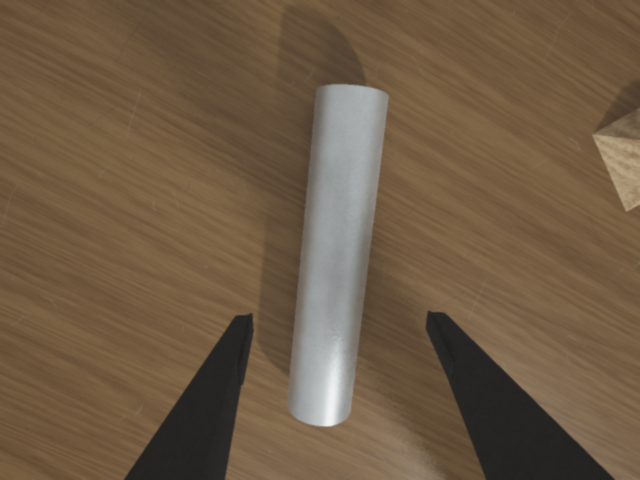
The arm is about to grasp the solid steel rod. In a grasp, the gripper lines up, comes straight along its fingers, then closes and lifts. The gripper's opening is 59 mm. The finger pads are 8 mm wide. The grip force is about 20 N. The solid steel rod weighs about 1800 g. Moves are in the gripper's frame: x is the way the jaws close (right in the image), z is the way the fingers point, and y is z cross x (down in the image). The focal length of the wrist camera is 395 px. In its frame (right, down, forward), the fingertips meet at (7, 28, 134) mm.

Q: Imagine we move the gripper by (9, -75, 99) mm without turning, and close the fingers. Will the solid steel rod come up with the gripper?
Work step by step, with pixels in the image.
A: Open fingertips: (285, 74) and (405, 74)
Their height above the table: 44 mm
Way in: clear.
Between the pads: nothing. They close 14 mm to the side of it.
Answer: No

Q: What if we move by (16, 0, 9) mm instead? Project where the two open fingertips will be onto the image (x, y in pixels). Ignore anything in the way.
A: (300, 307) and (462, 304)

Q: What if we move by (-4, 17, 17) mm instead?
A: (252, 333) and (400, 331)

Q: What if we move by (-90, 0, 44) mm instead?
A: (57, 264) and (194, 262)

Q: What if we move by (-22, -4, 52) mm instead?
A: (218, 246) and (348, 245)

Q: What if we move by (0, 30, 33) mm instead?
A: (266, 332) and (398, 330)

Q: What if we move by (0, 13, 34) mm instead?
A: (264, 299) and (401, 297)

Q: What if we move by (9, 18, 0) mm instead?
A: (282, 363) and (446, 360)
